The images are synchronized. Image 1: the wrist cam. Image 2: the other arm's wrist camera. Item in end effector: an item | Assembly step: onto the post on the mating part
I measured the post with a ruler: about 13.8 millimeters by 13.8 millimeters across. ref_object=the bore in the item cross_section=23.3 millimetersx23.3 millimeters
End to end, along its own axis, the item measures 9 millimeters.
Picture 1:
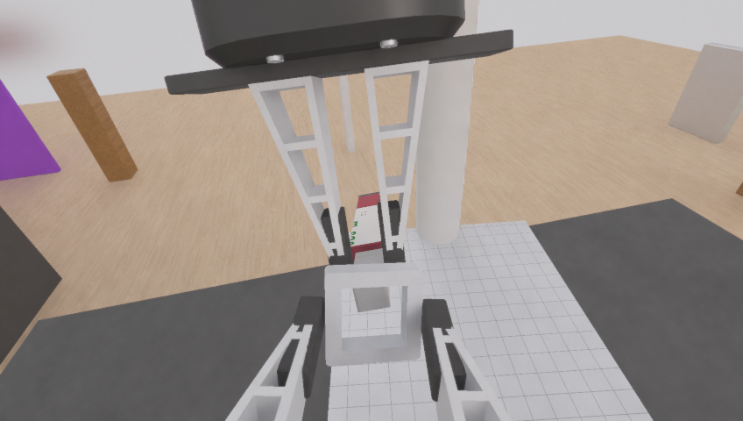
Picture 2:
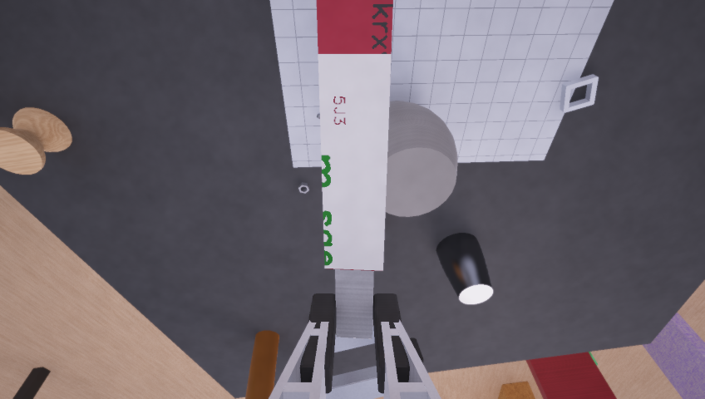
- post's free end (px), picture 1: (370, 296)
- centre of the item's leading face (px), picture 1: (371, 307)
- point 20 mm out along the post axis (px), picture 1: (369, 326)
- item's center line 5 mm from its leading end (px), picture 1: (373, 313)
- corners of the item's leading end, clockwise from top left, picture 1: (324, 265), (417, 261), (414, 346), (325, 352)
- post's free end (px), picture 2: (355, 327)
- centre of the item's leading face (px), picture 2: (356, 348)
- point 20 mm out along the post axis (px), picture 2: (355, 365)
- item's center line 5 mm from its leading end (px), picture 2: (358, 358)
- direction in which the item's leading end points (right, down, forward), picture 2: [-0.16, -0.96, -0.24]
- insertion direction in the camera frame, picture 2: [0.00, -0.94, -0.33]
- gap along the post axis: 10 mm
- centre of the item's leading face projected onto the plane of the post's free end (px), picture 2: (356, 329)
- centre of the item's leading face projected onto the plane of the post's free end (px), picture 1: (371, 294)
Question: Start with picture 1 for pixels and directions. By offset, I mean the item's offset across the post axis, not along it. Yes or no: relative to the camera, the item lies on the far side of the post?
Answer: No
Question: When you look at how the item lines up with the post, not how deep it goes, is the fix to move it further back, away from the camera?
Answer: Yes
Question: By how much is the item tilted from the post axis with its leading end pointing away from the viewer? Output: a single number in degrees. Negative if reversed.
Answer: +6.6
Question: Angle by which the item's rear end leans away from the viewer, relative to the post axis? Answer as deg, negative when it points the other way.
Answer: -6.6
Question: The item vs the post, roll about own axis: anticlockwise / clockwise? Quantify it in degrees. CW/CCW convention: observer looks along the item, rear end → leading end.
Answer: clockwise, 12.0°
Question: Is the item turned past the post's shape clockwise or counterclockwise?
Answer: clockwise
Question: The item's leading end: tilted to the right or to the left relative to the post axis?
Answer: left
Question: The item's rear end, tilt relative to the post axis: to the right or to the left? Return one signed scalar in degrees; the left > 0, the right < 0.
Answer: -8.4
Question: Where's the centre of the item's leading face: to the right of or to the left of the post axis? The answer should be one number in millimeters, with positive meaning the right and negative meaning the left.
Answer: 0
